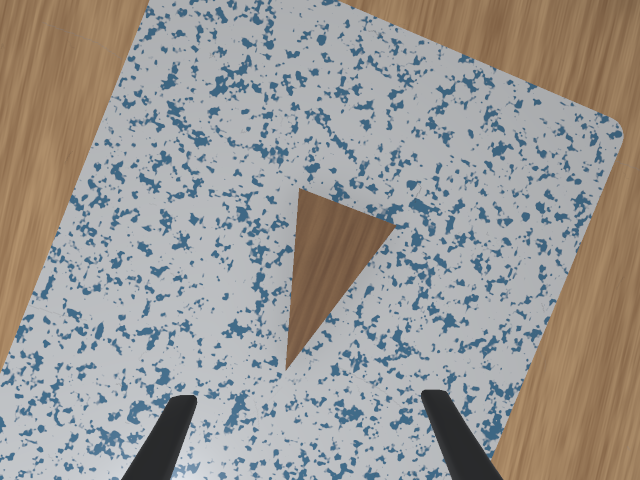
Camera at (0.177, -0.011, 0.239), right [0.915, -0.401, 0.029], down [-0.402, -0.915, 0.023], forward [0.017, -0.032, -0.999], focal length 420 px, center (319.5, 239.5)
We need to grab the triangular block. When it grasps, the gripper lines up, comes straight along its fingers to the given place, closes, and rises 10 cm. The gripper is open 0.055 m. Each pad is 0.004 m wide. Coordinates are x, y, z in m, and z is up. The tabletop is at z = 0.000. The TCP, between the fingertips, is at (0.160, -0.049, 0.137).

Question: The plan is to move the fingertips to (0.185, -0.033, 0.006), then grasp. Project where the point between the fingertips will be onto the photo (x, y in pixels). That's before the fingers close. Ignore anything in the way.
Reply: (338, 259)

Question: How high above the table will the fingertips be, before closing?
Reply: 0.006 m

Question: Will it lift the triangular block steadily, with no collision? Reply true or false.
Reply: true

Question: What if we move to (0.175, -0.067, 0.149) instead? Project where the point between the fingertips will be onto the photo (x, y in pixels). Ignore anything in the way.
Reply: (402, 468)
